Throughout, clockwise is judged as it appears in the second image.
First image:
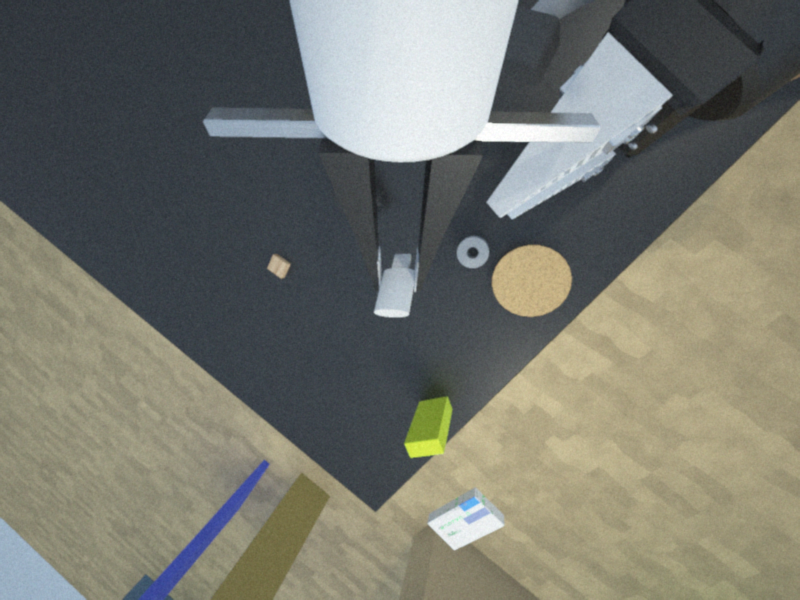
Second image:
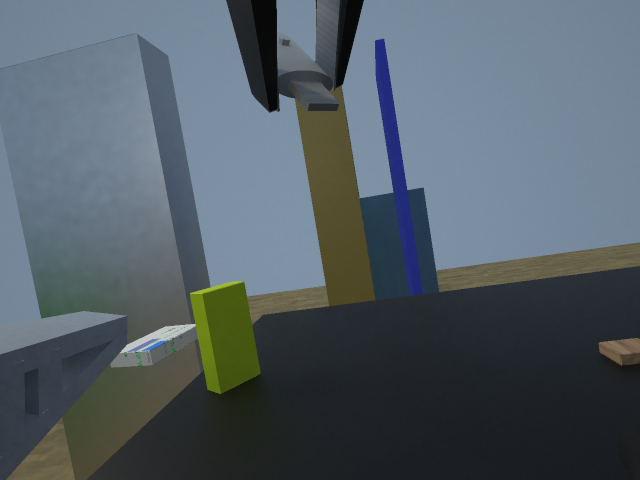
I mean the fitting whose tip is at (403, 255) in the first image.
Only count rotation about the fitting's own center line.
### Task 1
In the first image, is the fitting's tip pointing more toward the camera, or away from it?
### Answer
away

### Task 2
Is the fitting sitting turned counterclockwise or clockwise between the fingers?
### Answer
clockwise
